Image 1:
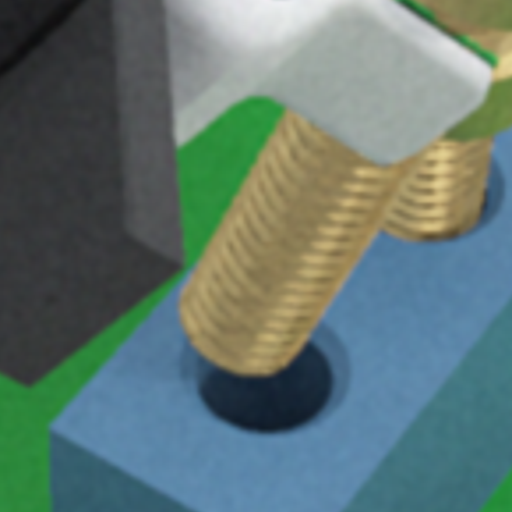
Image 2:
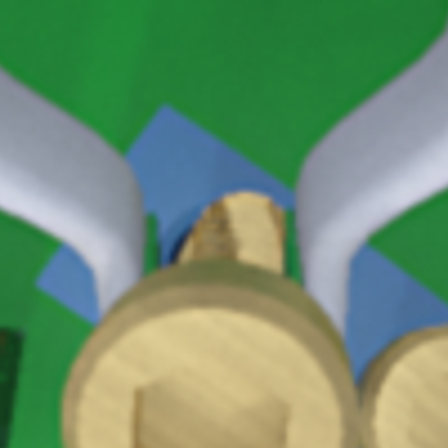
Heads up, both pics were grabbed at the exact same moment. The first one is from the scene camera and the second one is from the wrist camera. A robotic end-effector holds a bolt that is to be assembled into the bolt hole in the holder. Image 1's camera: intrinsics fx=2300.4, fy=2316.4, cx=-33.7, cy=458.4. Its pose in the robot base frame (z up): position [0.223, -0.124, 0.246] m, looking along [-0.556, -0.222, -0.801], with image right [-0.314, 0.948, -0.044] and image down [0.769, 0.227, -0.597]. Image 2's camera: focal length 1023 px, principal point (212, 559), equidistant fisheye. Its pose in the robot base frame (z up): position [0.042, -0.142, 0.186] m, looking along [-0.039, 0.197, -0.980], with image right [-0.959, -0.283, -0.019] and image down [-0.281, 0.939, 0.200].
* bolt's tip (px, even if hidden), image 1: (237, 324)
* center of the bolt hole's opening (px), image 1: (265, 368)
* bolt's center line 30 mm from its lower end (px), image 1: (334, 168)
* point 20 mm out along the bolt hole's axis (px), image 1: (275, 258)
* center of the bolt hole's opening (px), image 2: (221, 267)
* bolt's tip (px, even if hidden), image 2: (244, 242)
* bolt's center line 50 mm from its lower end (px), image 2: (226, 339)
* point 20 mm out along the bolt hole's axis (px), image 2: (220, 254)
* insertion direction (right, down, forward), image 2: [0.02, -0.20, 0.98]
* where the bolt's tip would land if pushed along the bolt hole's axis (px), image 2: (244, 245)
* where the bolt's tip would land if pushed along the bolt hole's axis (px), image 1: (236, 346)

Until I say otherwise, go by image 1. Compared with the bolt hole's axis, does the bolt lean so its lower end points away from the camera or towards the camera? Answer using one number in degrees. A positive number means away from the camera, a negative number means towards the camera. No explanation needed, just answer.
0.9

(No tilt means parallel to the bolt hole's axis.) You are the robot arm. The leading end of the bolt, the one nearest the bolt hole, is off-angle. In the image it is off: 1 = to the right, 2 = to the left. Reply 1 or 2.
2

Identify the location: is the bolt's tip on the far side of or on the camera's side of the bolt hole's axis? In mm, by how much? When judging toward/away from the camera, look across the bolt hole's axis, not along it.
far side, 3 mm

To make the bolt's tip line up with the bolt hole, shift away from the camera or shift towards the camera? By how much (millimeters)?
towards, 3 mm

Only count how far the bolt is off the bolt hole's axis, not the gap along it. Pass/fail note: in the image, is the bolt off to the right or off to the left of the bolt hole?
Off to the left

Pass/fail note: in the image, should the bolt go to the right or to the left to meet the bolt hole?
To the right
